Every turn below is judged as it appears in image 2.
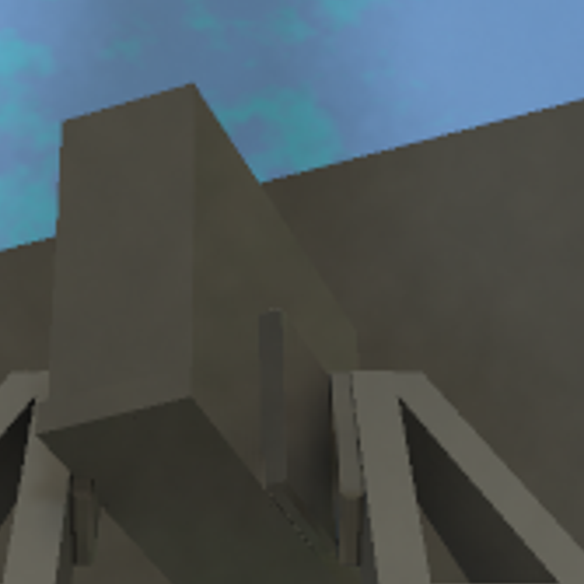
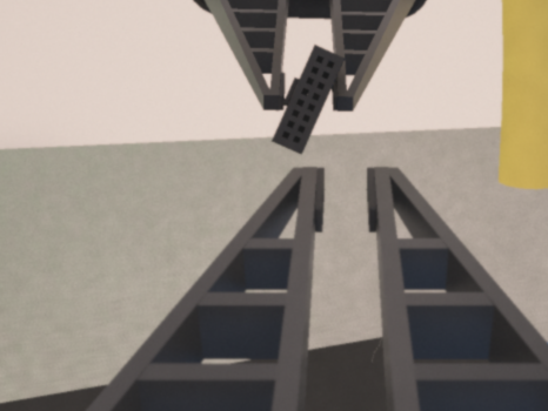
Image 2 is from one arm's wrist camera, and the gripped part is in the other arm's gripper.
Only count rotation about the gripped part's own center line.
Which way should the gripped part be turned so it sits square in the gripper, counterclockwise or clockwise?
Counterclockwise
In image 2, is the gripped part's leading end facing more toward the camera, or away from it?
Toward
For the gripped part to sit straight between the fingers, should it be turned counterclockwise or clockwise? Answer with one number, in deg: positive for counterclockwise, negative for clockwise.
+23
